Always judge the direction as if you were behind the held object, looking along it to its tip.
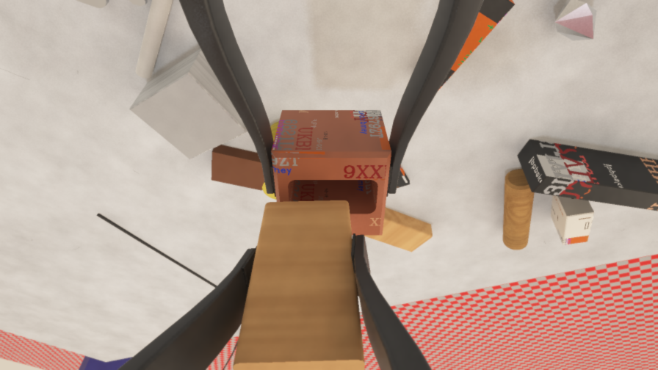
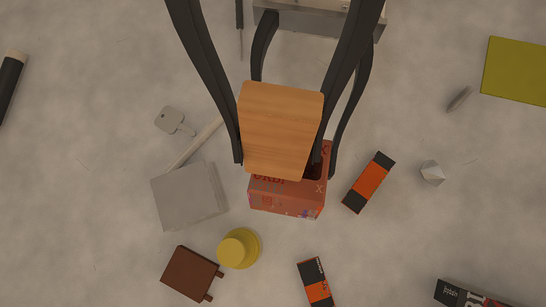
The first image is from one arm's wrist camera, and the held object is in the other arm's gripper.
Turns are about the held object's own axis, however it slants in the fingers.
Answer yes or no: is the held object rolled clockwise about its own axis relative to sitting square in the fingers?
Yes
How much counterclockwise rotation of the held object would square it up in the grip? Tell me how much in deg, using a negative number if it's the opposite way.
11
